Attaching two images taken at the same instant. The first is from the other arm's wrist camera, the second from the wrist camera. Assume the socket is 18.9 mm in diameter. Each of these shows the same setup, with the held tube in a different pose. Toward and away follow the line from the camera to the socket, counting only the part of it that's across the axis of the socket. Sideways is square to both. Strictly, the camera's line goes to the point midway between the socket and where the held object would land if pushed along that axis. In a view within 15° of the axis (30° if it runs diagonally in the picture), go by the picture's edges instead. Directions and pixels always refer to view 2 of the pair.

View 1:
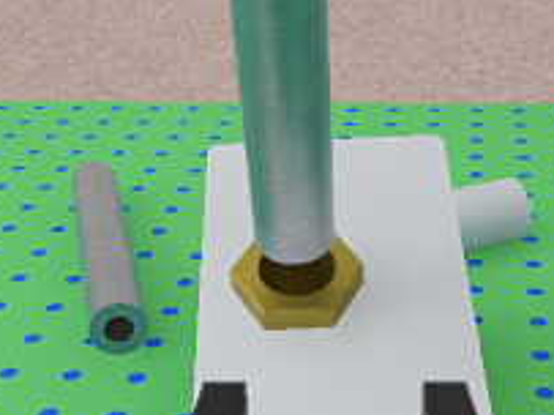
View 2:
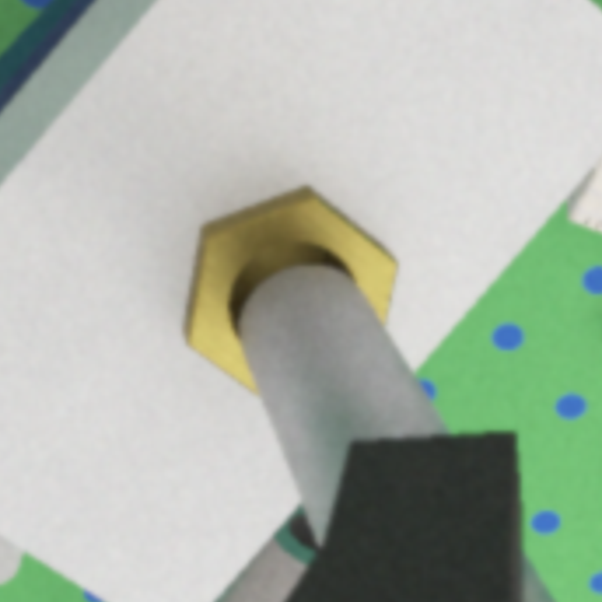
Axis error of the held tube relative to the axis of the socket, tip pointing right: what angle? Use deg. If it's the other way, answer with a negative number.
0

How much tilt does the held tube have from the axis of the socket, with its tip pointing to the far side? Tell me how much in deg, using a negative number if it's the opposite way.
0

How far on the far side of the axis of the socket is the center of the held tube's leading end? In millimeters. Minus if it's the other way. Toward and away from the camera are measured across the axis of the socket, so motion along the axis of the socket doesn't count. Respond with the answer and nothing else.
0.0

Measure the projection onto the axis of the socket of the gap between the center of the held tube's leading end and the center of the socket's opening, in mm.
10.6 mm

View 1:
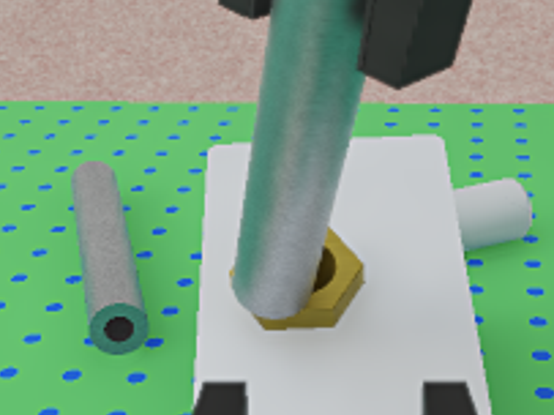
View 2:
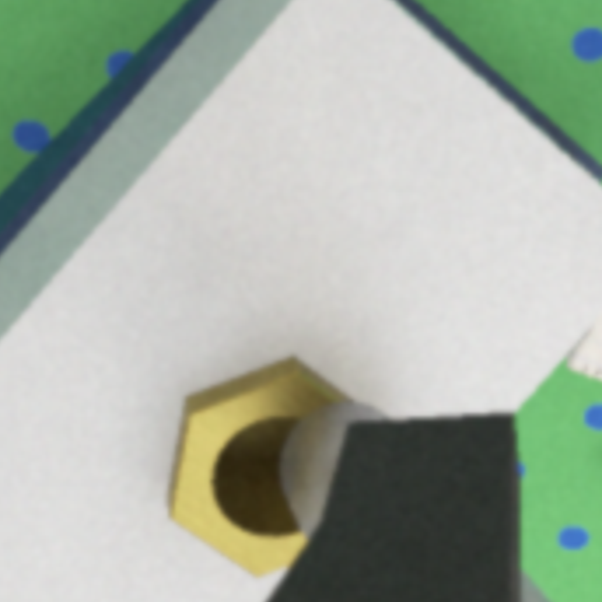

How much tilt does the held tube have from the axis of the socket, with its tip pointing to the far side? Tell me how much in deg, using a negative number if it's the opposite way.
13

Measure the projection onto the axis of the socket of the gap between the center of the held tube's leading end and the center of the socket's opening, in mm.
2.3 mm

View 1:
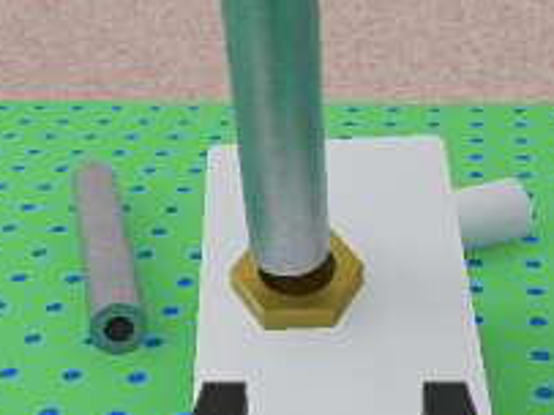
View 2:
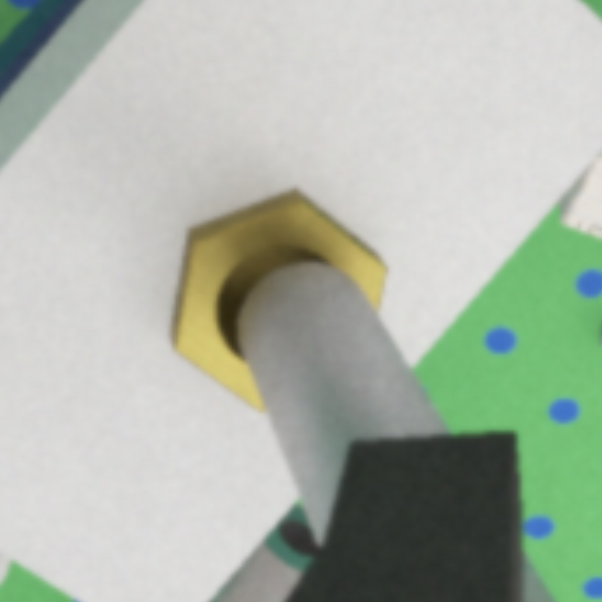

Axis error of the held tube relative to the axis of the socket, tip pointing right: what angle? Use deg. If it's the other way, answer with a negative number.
0

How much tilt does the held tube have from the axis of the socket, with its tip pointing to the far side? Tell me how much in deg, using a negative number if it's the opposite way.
0

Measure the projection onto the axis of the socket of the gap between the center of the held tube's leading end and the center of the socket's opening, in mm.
8.2 mm

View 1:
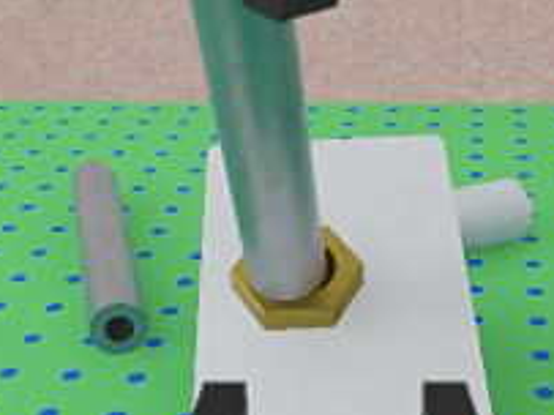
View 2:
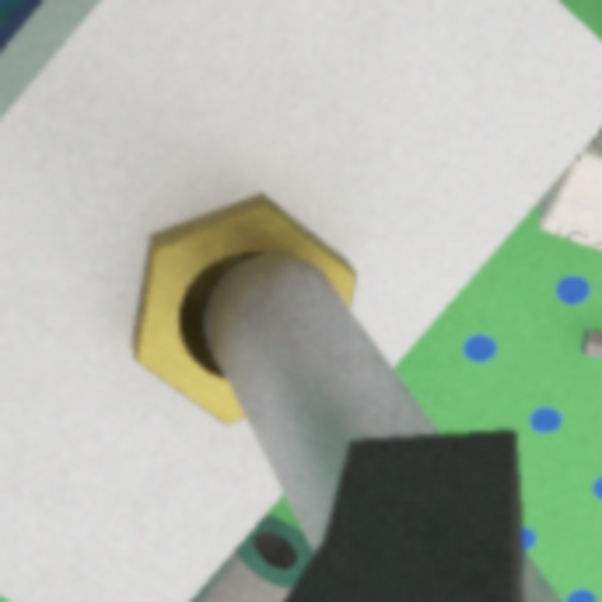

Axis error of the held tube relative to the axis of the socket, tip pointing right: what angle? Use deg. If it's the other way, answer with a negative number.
-3

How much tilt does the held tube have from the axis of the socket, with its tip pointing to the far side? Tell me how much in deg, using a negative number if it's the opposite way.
-2

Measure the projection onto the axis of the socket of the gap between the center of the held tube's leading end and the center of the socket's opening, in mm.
1.3 mm

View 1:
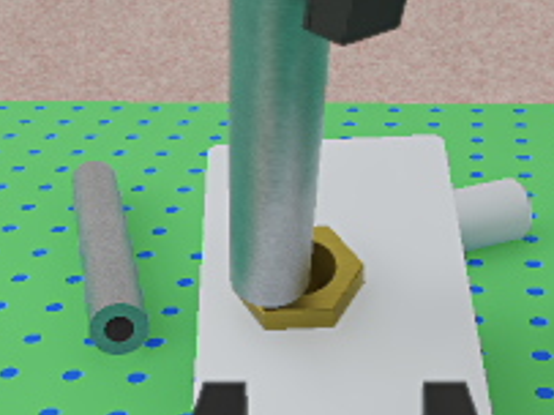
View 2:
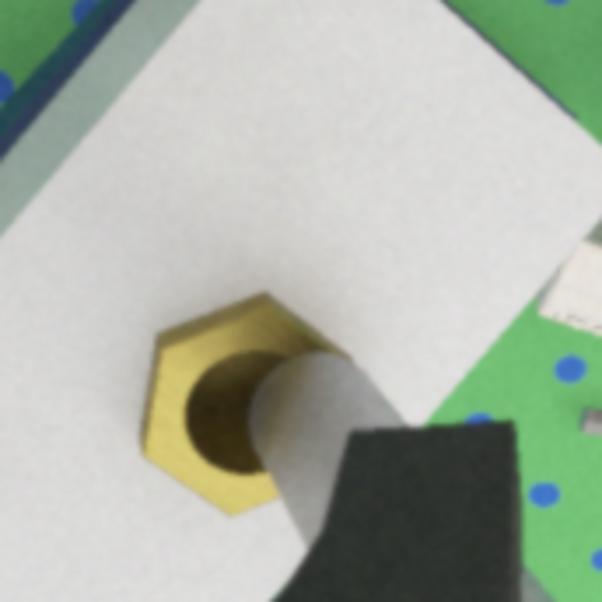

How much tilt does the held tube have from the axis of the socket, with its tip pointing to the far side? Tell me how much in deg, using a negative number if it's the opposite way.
7

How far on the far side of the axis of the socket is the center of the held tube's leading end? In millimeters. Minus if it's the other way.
2.8

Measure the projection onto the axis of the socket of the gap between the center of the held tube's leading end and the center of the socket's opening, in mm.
3.6 mm

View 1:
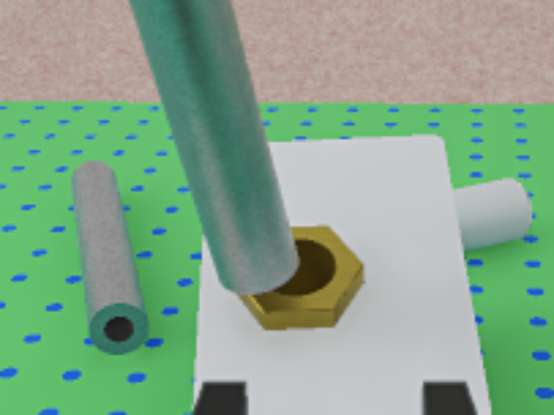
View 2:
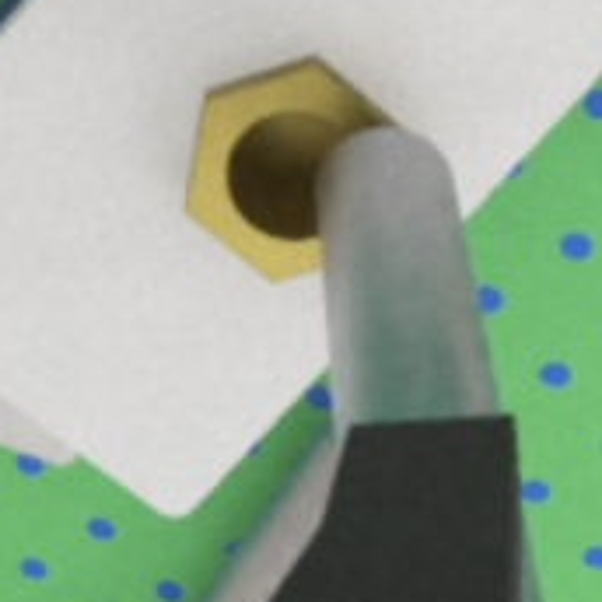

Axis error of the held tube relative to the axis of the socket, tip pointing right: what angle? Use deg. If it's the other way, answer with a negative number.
0

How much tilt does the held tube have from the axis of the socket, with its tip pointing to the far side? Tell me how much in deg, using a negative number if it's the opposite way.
-12

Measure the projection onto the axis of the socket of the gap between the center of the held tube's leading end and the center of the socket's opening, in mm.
9.2 mm
